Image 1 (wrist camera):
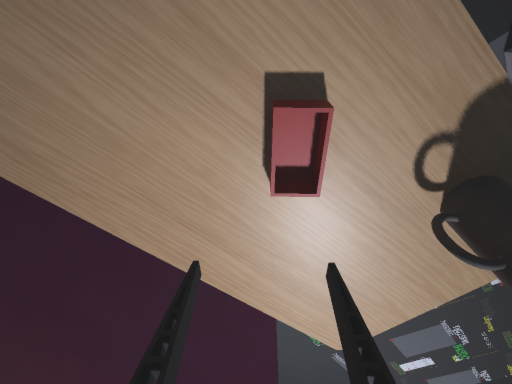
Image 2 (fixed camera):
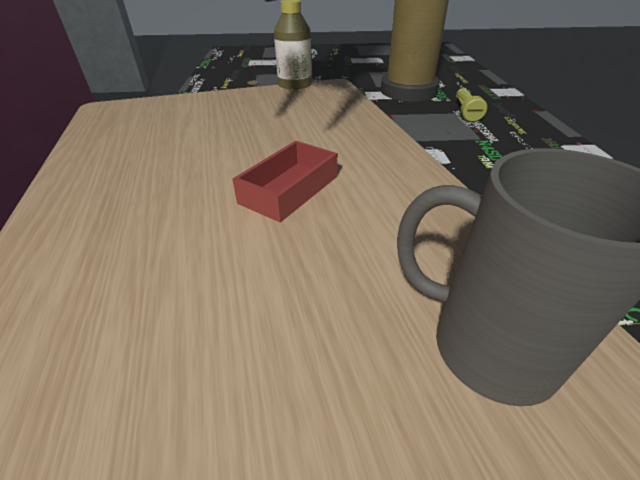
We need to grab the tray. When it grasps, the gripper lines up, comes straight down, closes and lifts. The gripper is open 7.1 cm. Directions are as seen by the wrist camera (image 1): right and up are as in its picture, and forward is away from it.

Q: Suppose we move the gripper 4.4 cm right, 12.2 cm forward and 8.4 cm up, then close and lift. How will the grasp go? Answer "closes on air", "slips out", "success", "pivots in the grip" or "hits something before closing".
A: success
